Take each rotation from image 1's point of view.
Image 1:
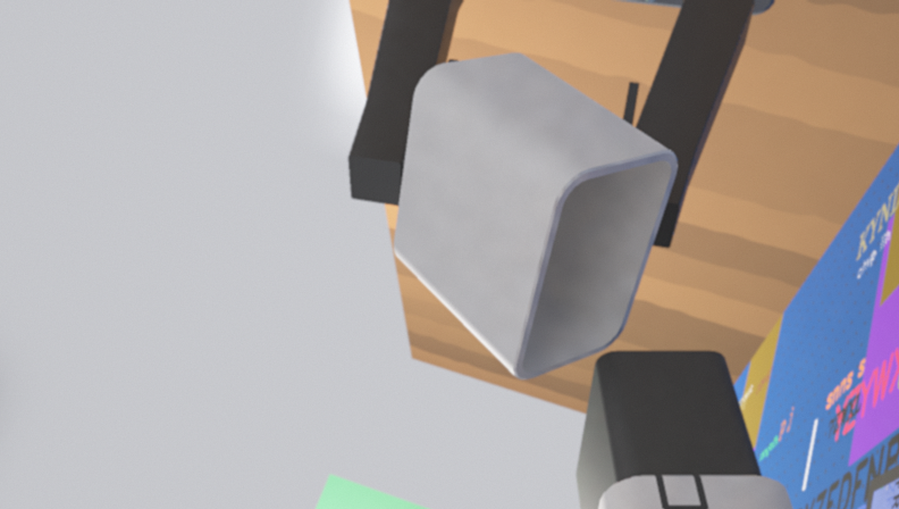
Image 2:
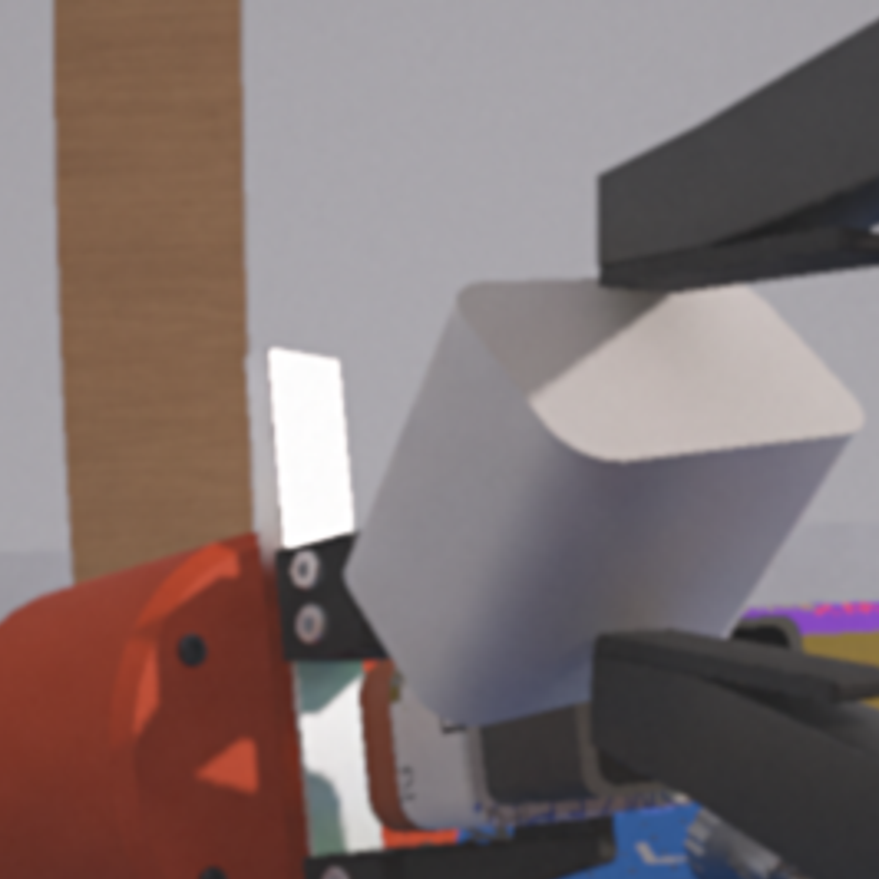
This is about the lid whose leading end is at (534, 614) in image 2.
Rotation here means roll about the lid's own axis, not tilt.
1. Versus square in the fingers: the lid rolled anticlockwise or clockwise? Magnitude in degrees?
9.0° clockwise
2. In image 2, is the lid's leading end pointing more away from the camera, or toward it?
Away
